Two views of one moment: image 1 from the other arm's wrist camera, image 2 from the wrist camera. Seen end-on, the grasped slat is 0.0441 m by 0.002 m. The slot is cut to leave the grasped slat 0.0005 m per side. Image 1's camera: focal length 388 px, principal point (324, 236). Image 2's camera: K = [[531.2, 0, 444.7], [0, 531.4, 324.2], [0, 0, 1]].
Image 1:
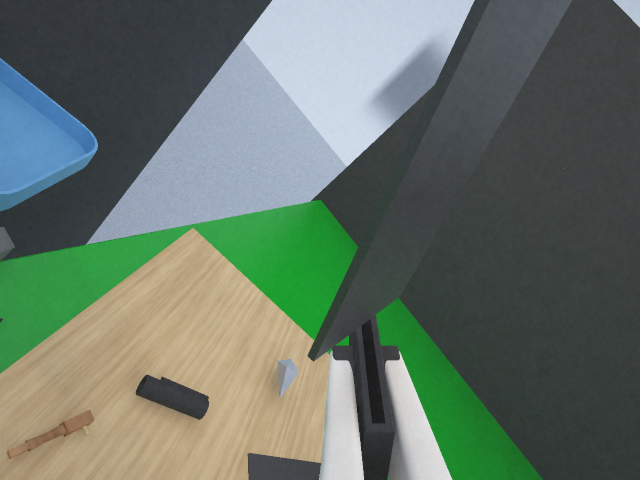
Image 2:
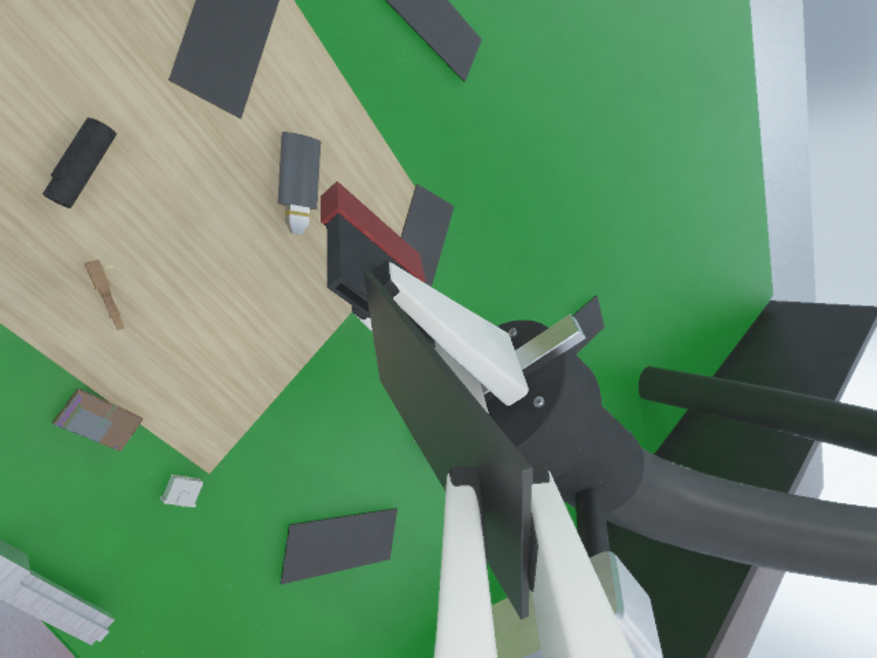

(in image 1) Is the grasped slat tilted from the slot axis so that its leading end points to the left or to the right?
left
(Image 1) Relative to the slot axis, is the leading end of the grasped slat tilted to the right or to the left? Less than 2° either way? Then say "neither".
left
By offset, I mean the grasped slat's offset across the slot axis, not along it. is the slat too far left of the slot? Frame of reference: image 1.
yes
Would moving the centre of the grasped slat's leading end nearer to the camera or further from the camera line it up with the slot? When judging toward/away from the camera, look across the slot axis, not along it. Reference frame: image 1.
nearer
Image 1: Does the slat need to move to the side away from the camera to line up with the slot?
No
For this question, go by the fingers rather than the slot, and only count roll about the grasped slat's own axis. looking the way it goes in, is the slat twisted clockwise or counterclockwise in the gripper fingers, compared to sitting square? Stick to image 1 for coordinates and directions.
counterclockwise
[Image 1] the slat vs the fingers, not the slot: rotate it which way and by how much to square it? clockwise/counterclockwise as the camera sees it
clockwise, 3°
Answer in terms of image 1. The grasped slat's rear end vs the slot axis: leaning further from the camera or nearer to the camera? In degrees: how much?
further, 3°
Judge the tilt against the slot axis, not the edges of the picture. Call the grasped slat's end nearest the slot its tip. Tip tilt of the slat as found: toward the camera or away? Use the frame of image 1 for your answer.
As found, the tip is tilted 3° toward the camera.
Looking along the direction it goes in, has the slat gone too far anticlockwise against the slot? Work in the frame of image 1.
No
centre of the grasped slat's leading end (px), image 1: (360, 321)
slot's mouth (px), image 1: (368, 345)
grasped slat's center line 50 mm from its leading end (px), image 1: (450, 154)
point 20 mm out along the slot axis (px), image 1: (373, 288)
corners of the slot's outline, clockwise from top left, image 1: (357, 292), (366, 292), (385, 423), (372, 423)
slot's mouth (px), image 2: (385, 320)
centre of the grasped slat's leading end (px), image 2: (374, 327)
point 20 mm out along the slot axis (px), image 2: (390, 360)
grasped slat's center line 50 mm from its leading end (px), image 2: (429, 409)
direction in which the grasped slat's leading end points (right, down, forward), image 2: [-0.41, -0.43, 0.80]
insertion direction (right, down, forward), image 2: [-0.17, -0.66, 0.73]
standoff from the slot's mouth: 5.1 mm
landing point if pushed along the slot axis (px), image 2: (373, 318)
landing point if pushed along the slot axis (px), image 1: (359, 335)
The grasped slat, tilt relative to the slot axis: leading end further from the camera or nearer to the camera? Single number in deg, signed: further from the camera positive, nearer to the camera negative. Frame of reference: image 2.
13
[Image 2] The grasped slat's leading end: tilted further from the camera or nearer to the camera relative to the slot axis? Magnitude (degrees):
further, 13°
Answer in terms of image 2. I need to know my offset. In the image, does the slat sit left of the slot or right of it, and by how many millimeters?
Left of it, 4.1 mm
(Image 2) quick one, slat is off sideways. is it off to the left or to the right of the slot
to the left
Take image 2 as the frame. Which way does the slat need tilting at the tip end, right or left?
Right
